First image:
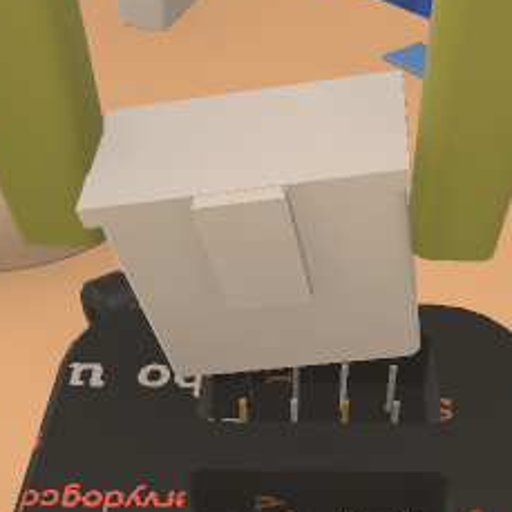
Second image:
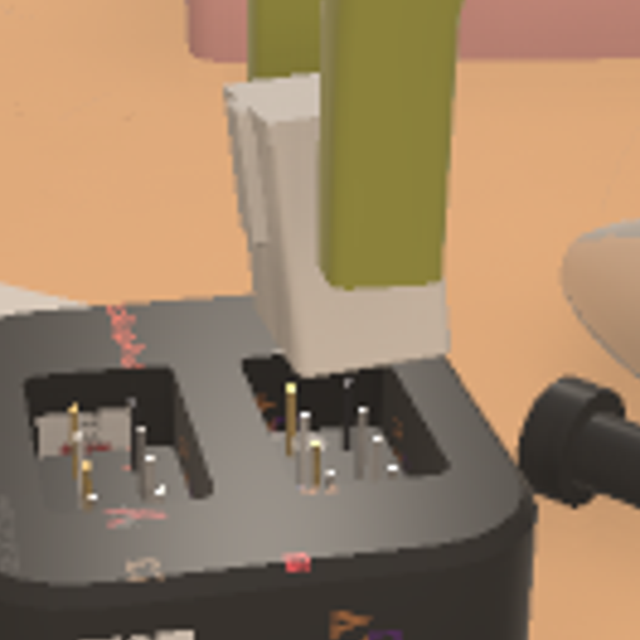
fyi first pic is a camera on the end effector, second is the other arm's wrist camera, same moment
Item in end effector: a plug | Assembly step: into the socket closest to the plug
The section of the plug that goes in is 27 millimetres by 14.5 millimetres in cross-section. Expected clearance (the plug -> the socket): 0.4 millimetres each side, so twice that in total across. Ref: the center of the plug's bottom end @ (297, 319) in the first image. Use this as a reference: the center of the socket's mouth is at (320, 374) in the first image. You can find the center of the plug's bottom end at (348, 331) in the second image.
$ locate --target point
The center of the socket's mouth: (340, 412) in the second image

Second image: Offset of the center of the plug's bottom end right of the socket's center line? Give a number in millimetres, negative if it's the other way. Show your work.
Lower end at (348, 331), socket at (340, 412)
Gap along the axis ≈ 7.4 mm
Pushed straight in, it lands at (346, 398)
Its miss has a component of 6.4 px right
Scale that way ≈ 10.16 px/mm
Offset = 6.4 / 10.16 = 0.6 mm
Final answer: +0.6

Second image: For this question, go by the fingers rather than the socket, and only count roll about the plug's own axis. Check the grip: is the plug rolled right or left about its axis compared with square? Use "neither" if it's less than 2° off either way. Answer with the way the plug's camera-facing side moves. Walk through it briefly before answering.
Across its lower end, its midline runs from (275, 343) to (420, 320)
Square in the fingers, that would run from (275, 343) to (420, 320)
So it's rolled about 0°
Final answer: neither

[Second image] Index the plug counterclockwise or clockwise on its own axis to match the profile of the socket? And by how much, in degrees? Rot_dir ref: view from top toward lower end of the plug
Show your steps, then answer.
Across its lower end, its midline runs from (275, 343) to (420, 320)
Matched to the socket, that would run from (275, 343) to (419, 319)
So it's rolled about 2° clockwise
Final answer: Counterclockwise, 2°

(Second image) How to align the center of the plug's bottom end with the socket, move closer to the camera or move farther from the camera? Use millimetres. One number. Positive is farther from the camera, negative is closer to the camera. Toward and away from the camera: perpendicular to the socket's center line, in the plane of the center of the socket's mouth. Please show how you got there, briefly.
The second image: lower end at (348, 331), socket at (340, 412)
The first image: lower end at (297, 319), socket at (320, 374)
Let g be the gap along the axis, d the offset away from the second image's camera, and s the offset to the right in the second image
s ≈ 0.6 mm
In the second image it looks 7.9 mm out along the axis: 0.89 g + 0.46 d = 7.9
In the first image it looks -2.7 mm across the axis (right is positive): -0.97 d + 0.23 s = -2.7
Solving: g = 7.4 mm, d = 2.9 mm
Final answer: -2.9

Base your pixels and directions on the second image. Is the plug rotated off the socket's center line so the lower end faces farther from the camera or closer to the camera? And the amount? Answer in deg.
Closer, 10°

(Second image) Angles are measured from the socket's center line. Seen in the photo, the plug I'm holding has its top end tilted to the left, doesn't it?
Yes
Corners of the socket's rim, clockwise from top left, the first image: (208, 328), (431, 332), (443, 424), (194, 420)
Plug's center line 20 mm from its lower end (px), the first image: (254, 169)
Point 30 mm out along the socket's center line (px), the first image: (325, 138)
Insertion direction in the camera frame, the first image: [-0.04, 0.66, 0.75]
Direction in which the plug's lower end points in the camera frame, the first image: [0.15, 0.59, 0.79]
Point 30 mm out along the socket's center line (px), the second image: (345, 119)
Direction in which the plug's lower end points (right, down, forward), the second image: [0.11, 0.96, 0.28]
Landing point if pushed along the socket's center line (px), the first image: (297, 365)

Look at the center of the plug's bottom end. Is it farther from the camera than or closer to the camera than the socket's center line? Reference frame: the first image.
Farther

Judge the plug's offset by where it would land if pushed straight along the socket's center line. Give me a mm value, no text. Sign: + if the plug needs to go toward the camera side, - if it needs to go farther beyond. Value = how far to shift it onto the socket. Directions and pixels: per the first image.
1.3
